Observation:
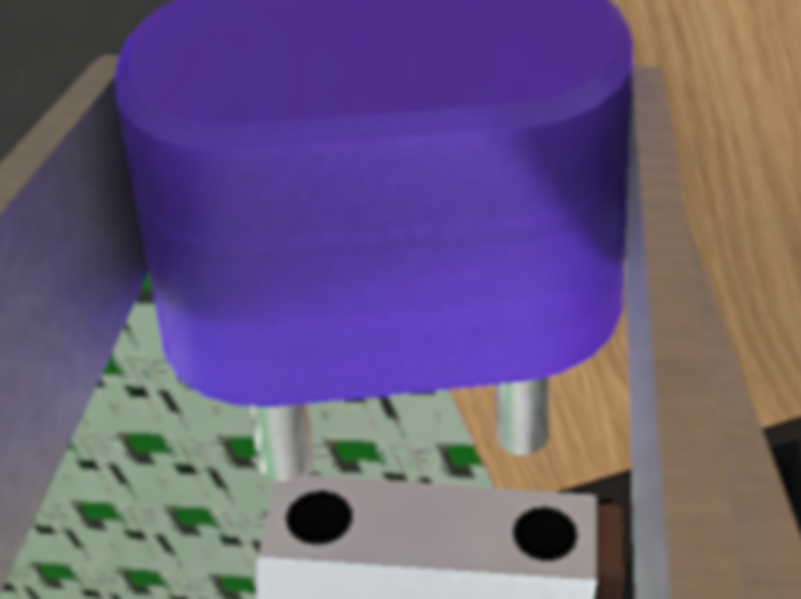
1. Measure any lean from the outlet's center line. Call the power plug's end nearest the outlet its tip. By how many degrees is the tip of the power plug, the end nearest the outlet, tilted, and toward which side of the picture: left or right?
6° to the right

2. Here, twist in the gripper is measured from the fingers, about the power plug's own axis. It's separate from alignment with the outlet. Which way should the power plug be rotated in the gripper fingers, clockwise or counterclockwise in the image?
Clockwise

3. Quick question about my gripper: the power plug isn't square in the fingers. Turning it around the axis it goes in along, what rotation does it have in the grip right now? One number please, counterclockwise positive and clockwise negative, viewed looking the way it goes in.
8°

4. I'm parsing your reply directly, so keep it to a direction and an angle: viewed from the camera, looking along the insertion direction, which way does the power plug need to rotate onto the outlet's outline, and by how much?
clockwise 8°

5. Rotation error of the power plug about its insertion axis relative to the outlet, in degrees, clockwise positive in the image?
-8

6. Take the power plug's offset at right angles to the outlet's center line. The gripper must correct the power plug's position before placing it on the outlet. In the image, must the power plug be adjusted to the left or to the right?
To the right

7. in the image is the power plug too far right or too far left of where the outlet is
too far left

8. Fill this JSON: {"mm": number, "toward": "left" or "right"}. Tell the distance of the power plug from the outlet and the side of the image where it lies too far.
{"mm": 2.7, "toward": "left"}
